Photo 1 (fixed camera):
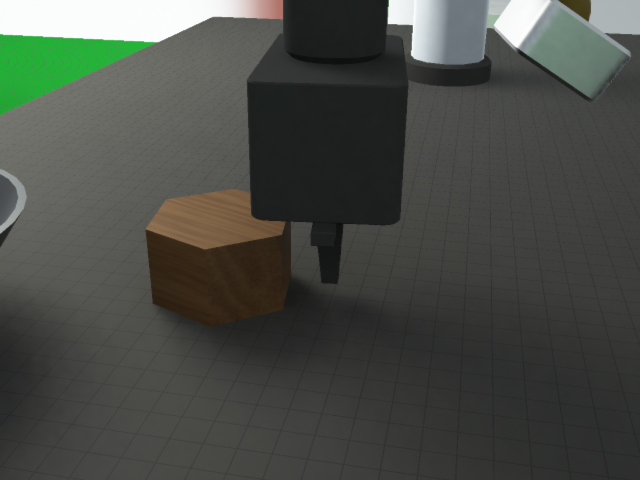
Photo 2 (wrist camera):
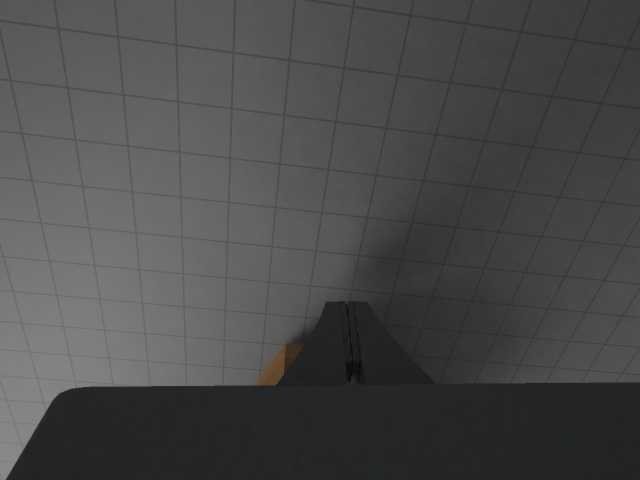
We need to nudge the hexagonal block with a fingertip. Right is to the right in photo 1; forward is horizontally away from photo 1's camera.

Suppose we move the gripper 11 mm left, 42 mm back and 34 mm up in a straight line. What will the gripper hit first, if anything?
Nothing
